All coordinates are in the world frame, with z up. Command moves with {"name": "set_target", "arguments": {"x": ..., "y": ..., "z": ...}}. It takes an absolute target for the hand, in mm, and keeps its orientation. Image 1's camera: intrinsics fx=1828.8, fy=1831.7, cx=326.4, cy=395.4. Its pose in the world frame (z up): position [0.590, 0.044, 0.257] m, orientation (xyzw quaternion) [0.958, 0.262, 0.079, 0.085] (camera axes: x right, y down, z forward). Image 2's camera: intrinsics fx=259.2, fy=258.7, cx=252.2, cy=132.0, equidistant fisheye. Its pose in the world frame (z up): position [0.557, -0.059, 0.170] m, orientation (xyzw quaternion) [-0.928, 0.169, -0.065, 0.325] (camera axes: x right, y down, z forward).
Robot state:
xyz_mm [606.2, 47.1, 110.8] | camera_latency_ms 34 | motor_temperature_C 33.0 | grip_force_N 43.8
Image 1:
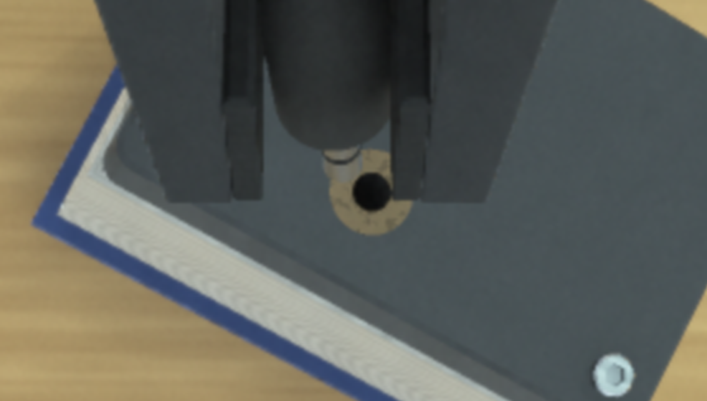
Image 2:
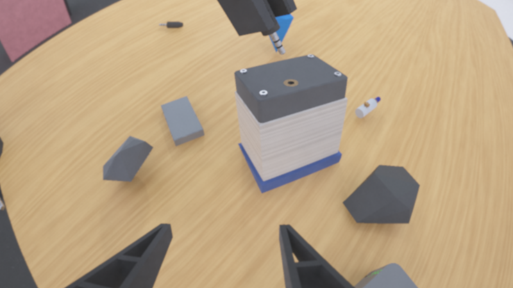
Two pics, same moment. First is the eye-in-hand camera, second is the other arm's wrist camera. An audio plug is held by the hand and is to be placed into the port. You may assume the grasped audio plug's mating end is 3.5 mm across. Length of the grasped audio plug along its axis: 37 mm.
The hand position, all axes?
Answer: [606.2, 47.1, 110.8]
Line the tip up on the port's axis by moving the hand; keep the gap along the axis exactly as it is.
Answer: {"name": "set_target", "arguments": {"x": 613.0, "y": 50.9, "z": 110.0}}
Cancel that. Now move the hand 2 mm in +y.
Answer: {"name": "set_target", "arguments": {"x": 606.2, "y": 49.1, "z": 110.8}}
